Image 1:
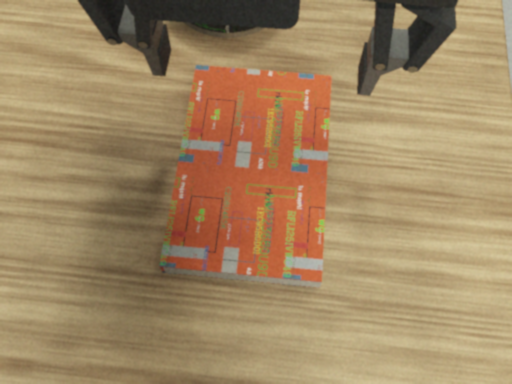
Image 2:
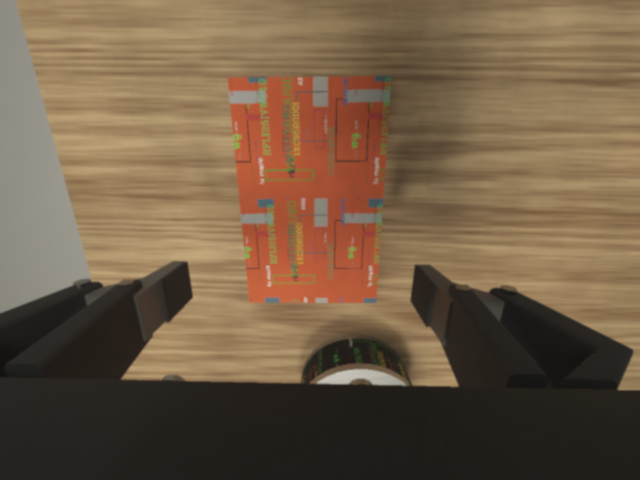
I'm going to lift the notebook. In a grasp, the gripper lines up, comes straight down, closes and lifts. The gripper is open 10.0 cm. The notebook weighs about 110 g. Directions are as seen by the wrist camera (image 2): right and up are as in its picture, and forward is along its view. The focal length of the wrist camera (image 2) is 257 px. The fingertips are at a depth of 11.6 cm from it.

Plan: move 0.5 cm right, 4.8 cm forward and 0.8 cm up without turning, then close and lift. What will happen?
The fingers miss it, and close on air.

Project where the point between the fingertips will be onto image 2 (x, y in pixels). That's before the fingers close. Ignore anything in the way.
[313, 256]

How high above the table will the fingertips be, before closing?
1.5 cm

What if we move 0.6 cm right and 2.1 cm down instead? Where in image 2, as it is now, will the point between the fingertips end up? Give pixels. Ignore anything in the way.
[313, 327]
